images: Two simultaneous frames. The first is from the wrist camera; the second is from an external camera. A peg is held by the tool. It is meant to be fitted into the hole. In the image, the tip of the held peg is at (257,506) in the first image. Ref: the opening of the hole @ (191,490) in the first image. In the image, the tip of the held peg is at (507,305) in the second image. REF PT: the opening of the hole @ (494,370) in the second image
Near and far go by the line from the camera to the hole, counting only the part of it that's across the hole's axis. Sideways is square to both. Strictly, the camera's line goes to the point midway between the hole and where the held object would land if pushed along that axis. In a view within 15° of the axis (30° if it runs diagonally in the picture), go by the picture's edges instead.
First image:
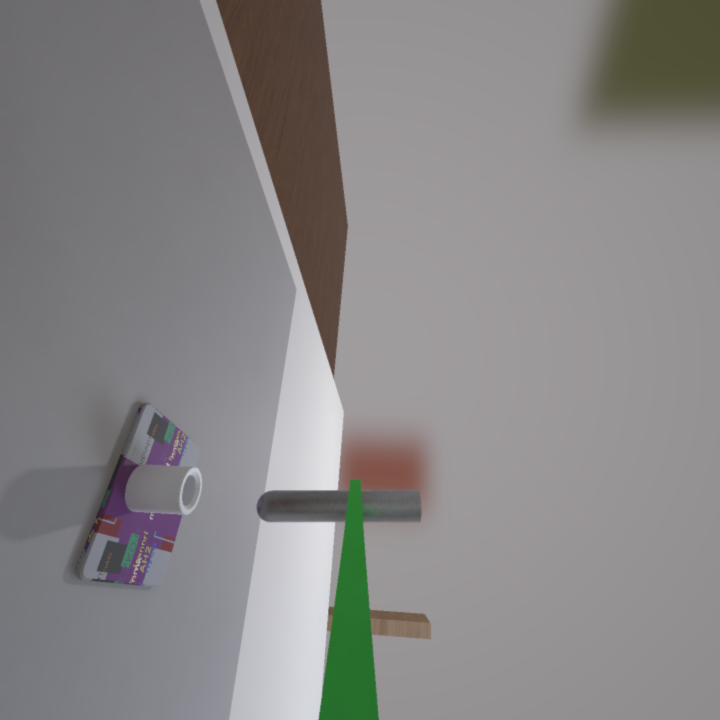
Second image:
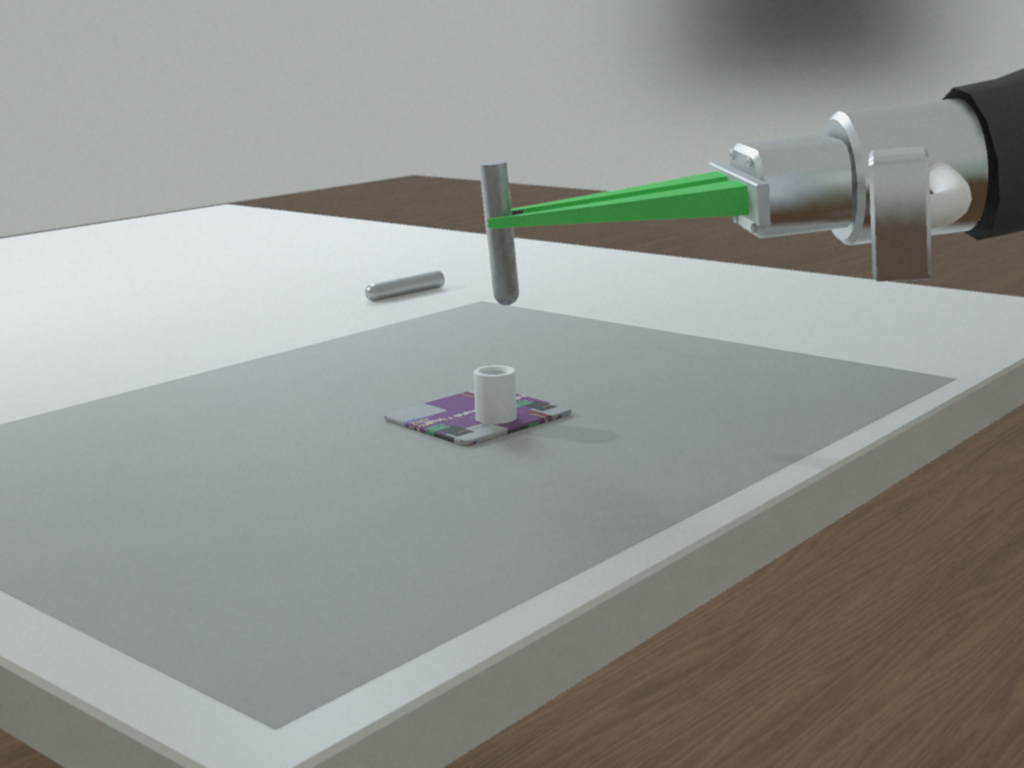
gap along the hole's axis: 34 mm

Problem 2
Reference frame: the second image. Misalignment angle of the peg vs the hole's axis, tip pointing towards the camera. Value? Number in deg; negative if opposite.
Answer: -1

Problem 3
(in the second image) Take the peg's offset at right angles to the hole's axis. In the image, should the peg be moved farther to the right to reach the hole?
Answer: No

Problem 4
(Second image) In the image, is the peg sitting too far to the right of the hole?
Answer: Yes
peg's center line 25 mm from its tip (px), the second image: (502,256)
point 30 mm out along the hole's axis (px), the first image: (254,493)

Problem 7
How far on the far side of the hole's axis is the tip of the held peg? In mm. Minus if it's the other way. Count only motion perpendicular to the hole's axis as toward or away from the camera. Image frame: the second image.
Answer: 1
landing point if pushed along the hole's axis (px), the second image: (509,369)
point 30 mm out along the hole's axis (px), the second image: (493,313)

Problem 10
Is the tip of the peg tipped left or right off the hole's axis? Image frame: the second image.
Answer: right

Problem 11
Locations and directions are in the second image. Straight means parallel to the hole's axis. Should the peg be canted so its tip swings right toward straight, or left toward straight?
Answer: Left
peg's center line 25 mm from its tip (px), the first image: (313,506)
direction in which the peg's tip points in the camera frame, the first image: [-1.00, 0.00, 0.01]
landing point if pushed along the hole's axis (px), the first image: (183,502)

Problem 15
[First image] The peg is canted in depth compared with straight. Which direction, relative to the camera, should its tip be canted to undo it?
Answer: Away from the camera

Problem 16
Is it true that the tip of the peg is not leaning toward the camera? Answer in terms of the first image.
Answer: No

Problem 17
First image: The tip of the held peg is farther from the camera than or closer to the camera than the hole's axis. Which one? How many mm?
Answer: 5 mm closer

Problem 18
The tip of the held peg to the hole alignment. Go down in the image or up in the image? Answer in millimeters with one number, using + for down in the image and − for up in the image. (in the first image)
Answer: -5

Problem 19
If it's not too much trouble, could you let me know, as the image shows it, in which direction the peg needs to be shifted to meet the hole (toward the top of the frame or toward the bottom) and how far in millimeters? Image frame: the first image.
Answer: Toward the top of the frame, 5 mm
